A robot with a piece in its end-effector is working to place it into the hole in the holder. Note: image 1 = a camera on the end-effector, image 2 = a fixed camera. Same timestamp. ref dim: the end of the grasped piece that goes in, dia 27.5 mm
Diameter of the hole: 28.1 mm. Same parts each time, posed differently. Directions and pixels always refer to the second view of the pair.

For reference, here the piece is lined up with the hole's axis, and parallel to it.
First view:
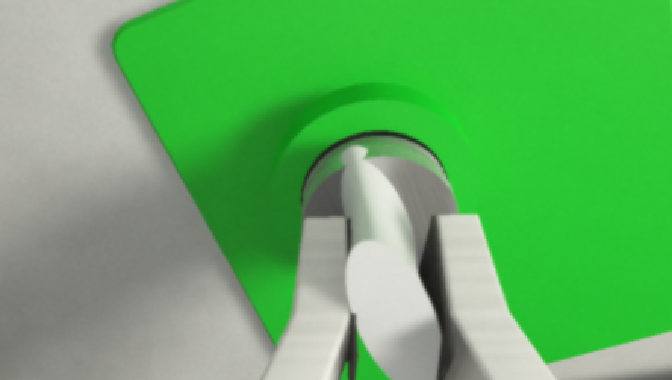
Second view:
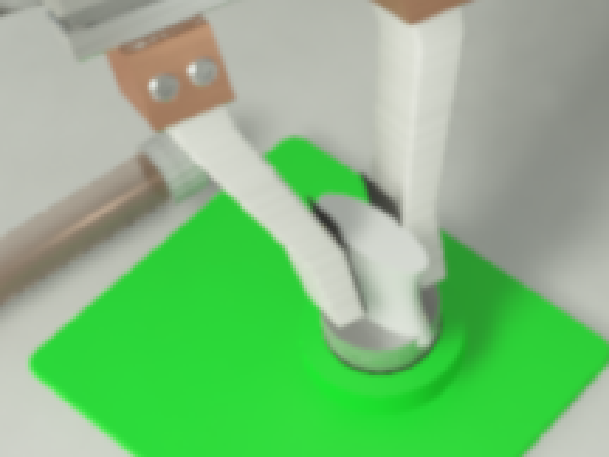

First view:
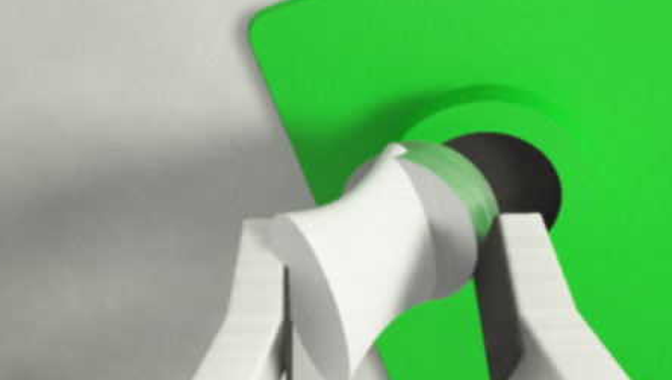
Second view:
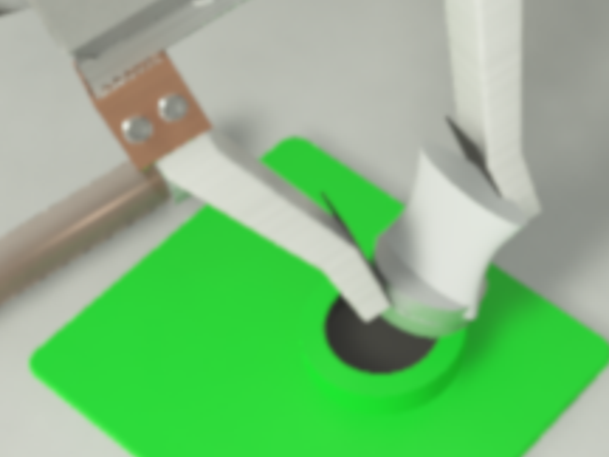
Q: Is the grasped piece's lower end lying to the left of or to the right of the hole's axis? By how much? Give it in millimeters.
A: Right, 8.6 mm
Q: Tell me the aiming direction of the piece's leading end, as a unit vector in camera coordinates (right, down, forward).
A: [-0.38, 0.67, 0.63]
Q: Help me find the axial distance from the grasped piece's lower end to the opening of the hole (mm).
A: 6.3 mm

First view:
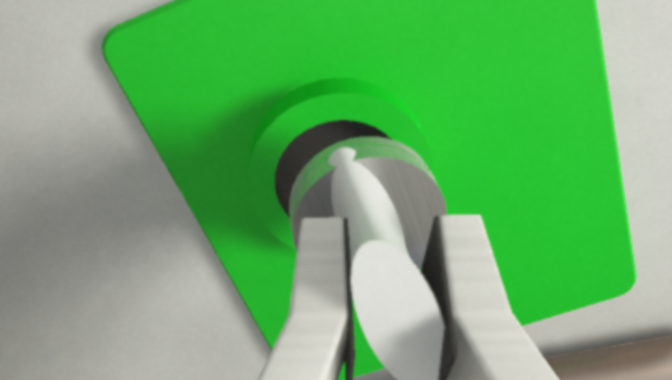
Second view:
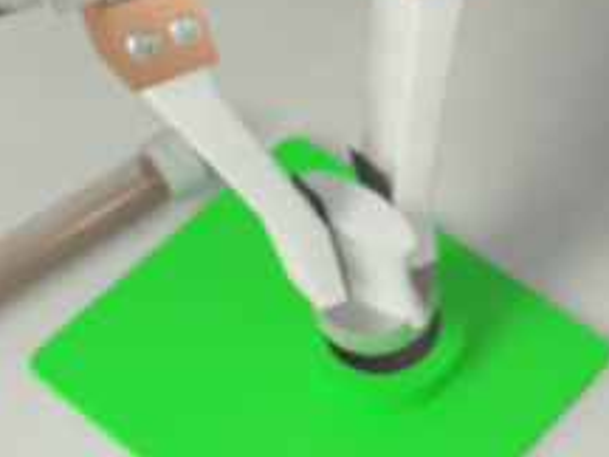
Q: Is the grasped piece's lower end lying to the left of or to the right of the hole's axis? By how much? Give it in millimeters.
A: Left, 0.7 mm
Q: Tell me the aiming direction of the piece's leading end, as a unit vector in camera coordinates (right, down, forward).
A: [0.05, 0.50, 0.86]
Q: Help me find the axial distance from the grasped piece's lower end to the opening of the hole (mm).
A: 15.9 mm

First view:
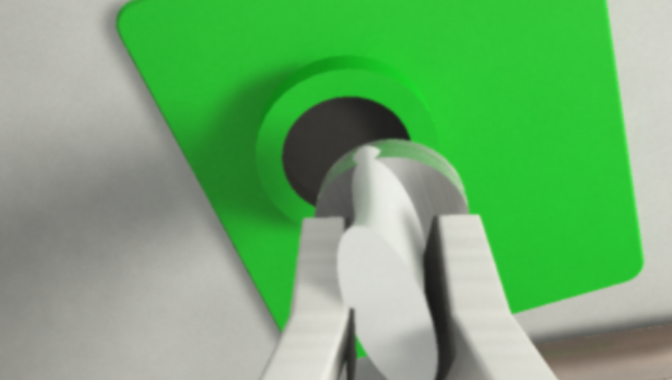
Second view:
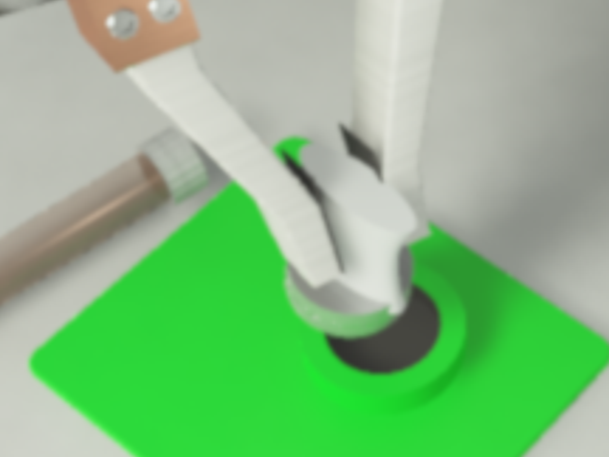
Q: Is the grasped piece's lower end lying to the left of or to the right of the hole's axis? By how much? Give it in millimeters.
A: Left, 6.6 mm
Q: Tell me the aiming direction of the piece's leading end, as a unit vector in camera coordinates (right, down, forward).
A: [-0.13, 0.53, 0.84]
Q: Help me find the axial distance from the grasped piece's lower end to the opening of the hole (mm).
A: 20.6 mm

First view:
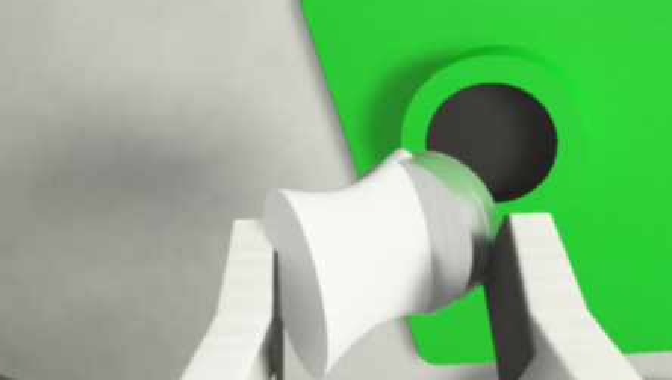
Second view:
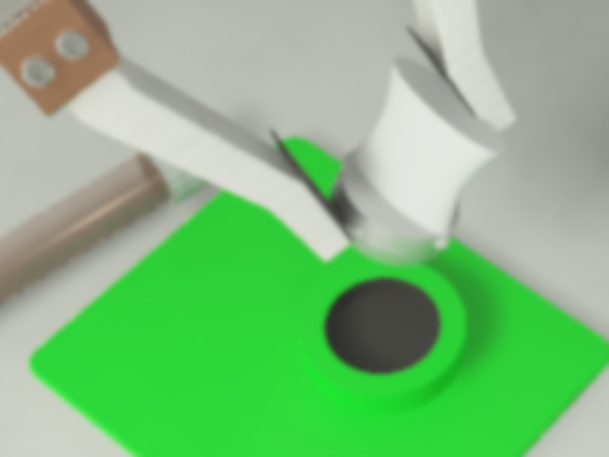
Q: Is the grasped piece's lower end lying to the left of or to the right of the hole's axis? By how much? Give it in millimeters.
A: Right, 3.2 mm
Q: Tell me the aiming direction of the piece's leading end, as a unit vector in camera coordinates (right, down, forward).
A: [-0.41, 0.61, 0.68]
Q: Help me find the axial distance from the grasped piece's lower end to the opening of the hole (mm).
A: 33.0 mm
